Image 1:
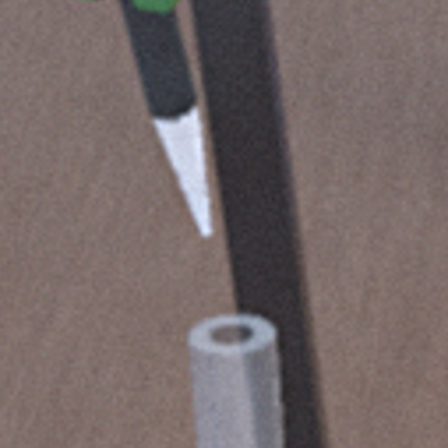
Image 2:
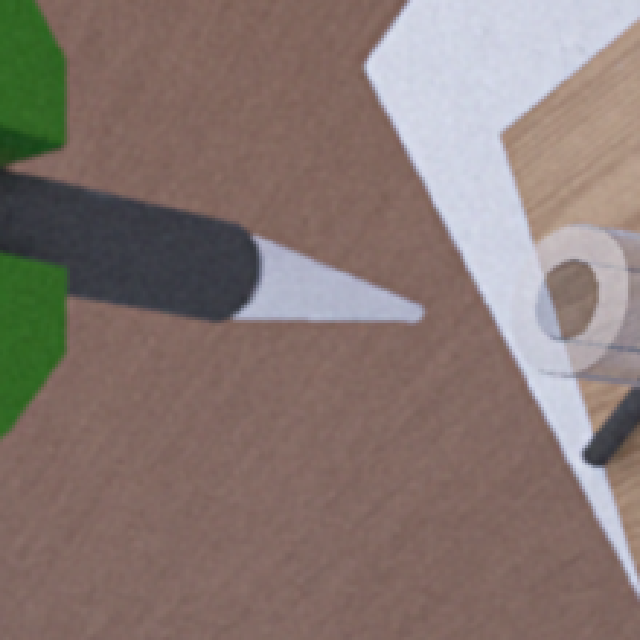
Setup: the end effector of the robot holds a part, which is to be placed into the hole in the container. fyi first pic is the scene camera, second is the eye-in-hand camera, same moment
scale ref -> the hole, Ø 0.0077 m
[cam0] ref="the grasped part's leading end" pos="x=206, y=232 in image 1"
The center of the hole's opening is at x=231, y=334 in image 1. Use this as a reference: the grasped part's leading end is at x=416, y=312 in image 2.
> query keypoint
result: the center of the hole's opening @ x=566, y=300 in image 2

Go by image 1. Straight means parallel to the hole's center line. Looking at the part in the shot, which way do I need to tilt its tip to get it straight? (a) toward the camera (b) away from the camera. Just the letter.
a

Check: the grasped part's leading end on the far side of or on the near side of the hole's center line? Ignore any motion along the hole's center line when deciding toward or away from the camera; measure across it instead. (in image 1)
Far side

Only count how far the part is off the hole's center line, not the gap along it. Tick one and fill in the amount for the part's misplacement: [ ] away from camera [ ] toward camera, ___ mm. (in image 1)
Away from camera, 1.8 mm

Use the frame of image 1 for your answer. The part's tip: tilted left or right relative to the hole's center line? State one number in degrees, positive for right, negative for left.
8

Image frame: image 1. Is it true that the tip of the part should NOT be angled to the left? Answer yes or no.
no

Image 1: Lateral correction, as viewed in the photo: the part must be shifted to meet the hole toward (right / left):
Right
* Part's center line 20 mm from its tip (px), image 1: x=179, y=128
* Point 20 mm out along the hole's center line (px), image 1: x=222, y=222
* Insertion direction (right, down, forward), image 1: [0.02, 0.85, 0.53]
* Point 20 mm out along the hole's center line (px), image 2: x=393, y=274
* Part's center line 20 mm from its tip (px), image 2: x=259, y=280
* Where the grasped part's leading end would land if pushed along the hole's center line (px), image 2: x=567, y=334
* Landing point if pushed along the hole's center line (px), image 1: x=215, y=330

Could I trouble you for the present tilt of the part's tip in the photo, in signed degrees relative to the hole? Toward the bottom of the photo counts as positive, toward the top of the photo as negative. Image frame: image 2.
+3°

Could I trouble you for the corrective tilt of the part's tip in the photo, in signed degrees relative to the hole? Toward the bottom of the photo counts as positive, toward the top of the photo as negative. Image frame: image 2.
-3°
